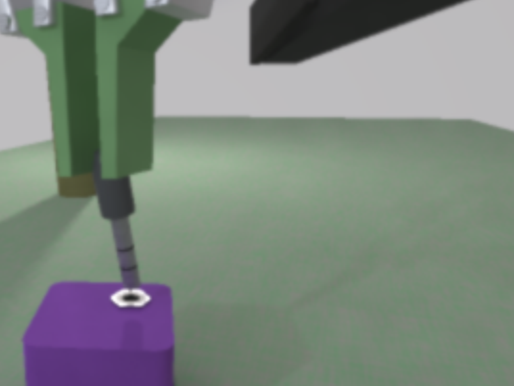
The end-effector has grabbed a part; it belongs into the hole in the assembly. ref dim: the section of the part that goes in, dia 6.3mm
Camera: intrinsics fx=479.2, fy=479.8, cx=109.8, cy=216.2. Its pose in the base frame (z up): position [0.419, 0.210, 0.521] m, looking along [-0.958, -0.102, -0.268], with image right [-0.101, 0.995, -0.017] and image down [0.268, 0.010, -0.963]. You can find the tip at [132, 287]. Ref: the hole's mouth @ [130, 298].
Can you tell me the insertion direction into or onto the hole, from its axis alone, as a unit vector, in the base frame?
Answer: [0.00, 0.00, -1.00]
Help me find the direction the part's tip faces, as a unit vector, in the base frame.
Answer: [-0.17, 0.15, -0.97]
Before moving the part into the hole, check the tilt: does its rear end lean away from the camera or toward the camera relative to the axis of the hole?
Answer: Toward
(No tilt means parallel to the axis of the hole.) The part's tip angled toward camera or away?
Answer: away
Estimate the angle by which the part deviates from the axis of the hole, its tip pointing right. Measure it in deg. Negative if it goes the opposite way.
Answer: 9
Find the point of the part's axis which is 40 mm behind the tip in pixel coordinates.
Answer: [112, 184]
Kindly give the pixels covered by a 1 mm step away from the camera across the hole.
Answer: 1.2
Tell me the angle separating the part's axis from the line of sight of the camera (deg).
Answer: 57 degrees
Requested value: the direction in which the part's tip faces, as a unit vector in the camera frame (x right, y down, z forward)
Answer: [0.18, 0.90, 0.41]
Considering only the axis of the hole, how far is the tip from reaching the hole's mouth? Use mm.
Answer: 5.3 mm
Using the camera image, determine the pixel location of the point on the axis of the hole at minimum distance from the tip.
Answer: [130, 284]
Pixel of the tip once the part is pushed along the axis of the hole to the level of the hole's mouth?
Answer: [132, 301]
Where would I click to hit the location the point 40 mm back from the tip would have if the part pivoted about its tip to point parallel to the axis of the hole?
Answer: [132, 177]
